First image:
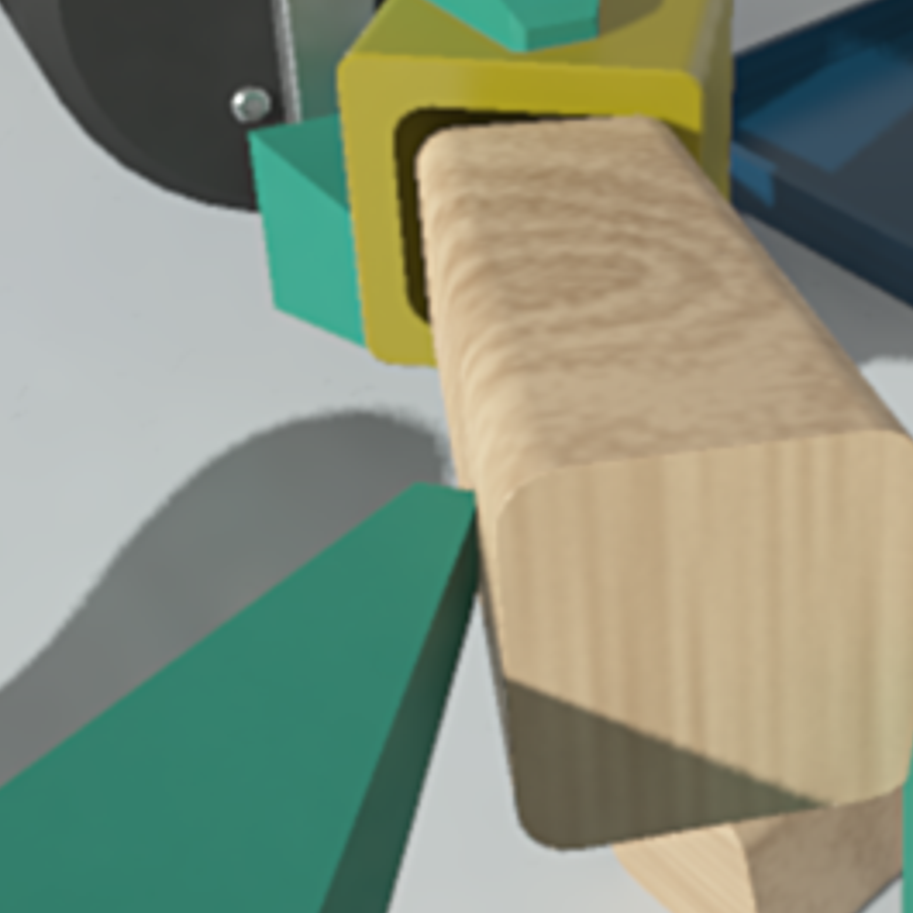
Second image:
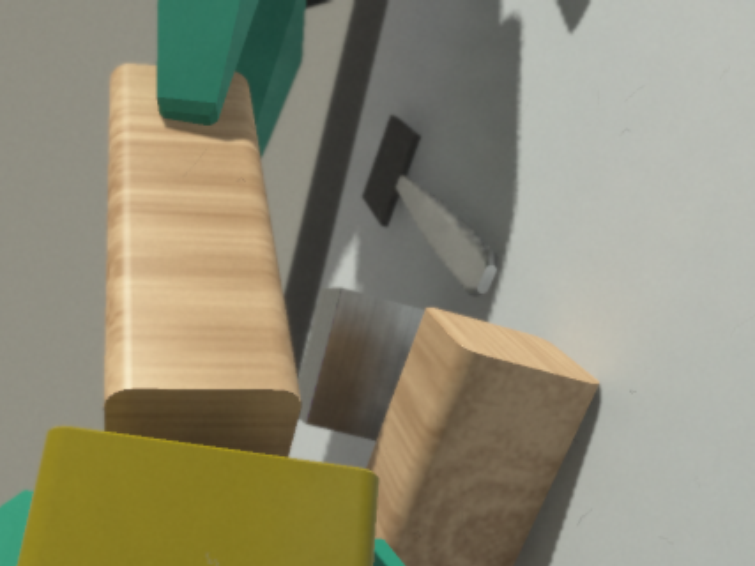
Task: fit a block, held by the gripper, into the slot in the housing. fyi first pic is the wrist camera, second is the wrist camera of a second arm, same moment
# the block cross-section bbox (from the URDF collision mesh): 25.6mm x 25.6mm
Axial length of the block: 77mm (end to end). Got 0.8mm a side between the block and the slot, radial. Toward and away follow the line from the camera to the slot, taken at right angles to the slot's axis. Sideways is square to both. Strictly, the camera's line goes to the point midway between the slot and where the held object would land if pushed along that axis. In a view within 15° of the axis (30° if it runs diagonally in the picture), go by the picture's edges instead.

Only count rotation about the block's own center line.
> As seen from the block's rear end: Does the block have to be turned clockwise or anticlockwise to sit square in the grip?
clockwise
